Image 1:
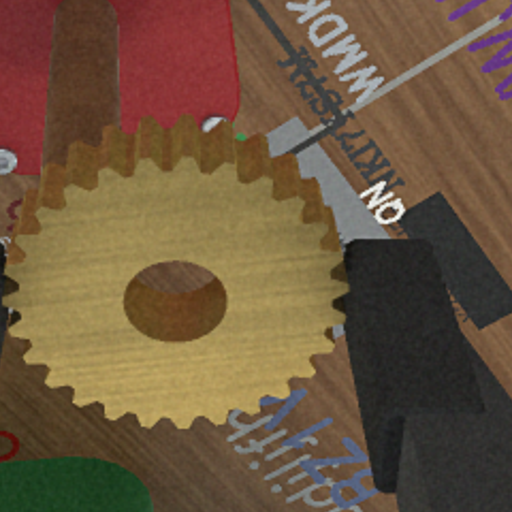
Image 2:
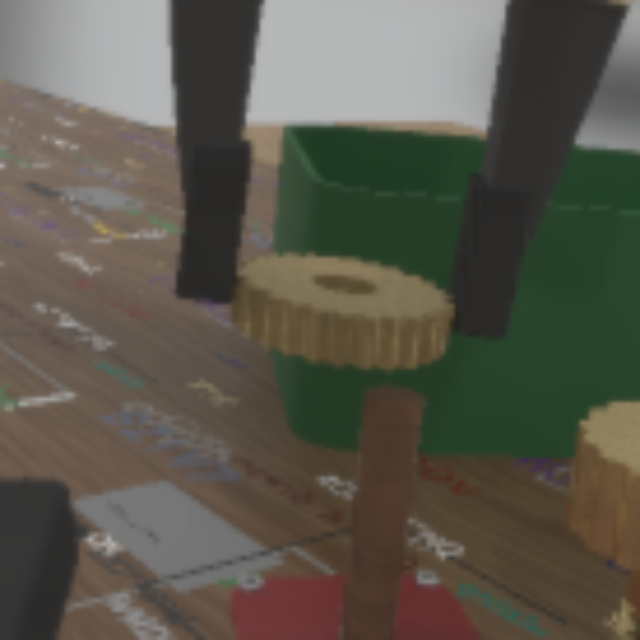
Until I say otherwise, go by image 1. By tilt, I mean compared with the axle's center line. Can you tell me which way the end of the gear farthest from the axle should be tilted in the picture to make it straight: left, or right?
Right
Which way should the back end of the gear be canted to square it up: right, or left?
It should be canted right.
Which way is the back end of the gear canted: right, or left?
It's canted left.
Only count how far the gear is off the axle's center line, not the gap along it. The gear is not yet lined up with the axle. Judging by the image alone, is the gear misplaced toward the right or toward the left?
Toward the right
